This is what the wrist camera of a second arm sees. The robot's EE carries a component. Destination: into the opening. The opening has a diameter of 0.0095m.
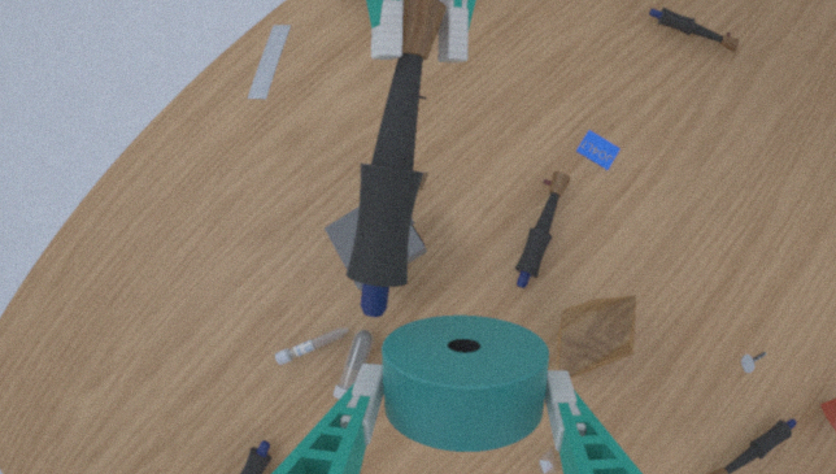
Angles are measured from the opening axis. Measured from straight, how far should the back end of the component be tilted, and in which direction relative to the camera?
3°, toward the camera
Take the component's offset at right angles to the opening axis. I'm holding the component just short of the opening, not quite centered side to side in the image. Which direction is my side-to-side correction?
Rightward.
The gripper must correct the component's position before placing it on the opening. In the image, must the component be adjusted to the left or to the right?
To the right
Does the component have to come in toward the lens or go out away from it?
in
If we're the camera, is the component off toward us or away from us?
away from us
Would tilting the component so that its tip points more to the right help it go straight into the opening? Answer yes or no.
yes
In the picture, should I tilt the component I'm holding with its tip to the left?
No
